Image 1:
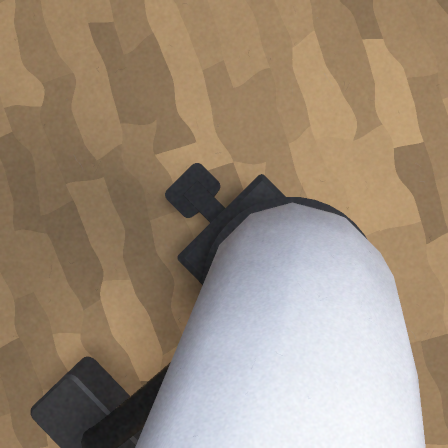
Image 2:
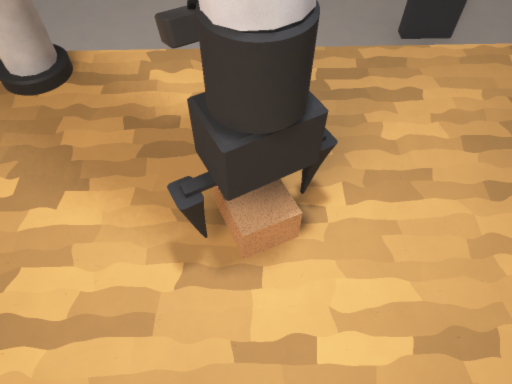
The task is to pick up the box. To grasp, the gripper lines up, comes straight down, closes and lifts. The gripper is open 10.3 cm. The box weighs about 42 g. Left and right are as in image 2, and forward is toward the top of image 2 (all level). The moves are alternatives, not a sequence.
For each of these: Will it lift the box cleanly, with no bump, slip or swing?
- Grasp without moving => Yes
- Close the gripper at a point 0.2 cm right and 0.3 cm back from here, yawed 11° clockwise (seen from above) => Yes
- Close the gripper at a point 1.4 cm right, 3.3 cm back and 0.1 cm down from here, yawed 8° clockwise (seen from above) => No
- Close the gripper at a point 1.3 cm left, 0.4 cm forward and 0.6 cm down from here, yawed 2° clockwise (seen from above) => Yes
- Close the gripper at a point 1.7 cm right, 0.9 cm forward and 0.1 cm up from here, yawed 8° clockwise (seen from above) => Yes
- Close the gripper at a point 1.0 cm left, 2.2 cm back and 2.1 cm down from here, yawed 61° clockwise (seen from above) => No
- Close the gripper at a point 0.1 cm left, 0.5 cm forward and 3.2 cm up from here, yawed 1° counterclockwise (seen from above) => No
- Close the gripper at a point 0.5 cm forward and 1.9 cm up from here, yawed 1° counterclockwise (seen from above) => Yes
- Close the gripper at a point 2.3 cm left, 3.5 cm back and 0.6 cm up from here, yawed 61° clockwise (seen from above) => No
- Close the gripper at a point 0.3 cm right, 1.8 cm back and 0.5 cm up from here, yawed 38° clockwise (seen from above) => No
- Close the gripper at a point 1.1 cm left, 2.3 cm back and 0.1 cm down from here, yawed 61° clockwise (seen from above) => No
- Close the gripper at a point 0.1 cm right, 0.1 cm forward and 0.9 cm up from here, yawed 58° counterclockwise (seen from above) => Yes
